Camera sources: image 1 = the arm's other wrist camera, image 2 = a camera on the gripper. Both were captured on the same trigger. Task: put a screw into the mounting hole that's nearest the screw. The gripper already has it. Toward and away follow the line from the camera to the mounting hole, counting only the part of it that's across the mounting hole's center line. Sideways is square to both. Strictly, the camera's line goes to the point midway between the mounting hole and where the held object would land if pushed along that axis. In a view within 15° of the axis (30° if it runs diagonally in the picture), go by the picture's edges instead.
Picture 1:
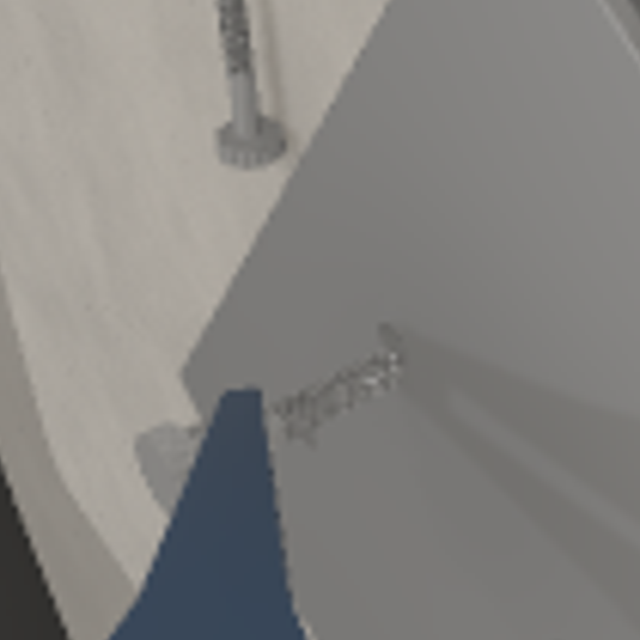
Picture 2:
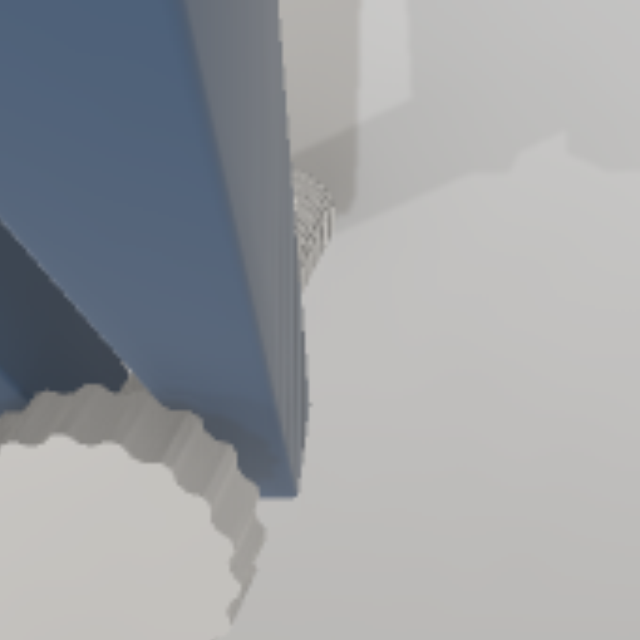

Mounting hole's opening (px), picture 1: [392, 344]
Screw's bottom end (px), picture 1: [390, 367]
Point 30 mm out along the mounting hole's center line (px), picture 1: [179, 437]
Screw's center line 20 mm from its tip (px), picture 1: [258, 433]
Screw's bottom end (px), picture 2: [289, 210]
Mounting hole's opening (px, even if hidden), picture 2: [227, 205]
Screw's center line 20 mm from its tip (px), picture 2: [183, 397]
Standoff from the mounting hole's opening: 0.07 cm
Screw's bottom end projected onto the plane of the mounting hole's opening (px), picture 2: [292, 203]
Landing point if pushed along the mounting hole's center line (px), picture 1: [395, 365]

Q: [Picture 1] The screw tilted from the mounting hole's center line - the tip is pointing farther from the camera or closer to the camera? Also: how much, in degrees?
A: 4° farther

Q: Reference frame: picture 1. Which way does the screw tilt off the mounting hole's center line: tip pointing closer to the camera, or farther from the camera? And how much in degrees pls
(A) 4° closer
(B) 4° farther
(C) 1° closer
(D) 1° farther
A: B

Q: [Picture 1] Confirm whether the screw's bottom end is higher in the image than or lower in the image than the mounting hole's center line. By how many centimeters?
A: 0.26 cm lower

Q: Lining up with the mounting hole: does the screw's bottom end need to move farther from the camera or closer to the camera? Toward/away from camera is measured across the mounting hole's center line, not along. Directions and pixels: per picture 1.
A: Closer

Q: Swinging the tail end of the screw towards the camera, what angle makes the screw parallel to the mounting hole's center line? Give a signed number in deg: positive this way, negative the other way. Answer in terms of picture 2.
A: -3

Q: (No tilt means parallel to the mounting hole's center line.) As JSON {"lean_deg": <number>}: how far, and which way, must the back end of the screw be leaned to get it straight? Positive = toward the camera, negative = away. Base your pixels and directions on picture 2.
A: {"lean_deg": -3}

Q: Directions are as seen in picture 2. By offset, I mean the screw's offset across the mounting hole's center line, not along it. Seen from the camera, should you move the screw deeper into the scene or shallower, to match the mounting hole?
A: Deeper
